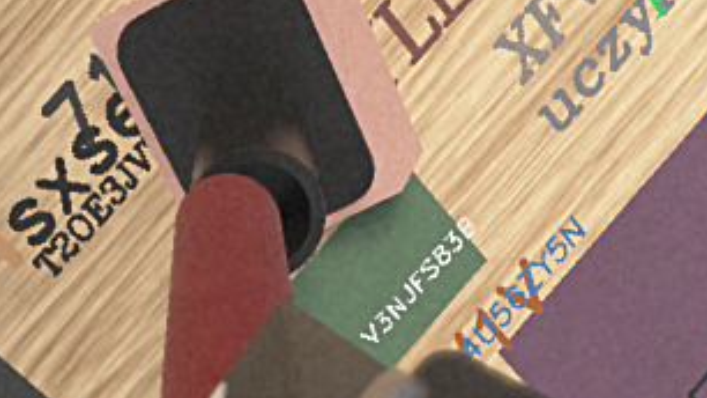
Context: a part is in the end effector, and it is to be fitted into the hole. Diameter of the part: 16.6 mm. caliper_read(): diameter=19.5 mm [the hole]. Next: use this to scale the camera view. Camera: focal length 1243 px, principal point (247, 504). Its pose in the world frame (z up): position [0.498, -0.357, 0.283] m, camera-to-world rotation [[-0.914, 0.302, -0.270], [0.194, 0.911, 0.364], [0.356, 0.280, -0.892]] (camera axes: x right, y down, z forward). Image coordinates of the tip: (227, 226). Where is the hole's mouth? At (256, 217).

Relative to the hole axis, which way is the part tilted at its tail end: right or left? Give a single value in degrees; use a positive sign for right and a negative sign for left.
1
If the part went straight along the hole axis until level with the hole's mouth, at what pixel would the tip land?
(229, 183)
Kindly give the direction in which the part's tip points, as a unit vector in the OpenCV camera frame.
[-0.02, -0.50, 0.87]
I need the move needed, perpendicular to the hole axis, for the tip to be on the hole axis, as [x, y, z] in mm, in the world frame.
[-3.6, 6.8, 0.7]
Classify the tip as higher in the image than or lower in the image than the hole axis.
higher
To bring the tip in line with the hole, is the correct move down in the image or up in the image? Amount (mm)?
6 mm down
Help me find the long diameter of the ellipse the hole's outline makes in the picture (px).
109
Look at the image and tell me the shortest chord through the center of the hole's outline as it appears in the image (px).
107
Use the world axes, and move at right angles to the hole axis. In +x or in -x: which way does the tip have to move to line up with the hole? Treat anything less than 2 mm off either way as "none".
-x
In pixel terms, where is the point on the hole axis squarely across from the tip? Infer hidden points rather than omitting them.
(258, 263)
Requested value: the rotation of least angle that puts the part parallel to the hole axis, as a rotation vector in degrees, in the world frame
[2, 1, -1]
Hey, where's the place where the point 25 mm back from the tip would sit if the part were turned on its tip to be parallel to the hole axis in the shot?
(226, 276)
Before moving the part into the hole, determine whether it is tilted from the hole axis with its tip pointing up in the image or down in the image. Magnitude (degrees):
2 deg up
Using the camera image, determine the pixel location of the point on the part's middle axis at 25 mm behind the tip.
(229, 281)
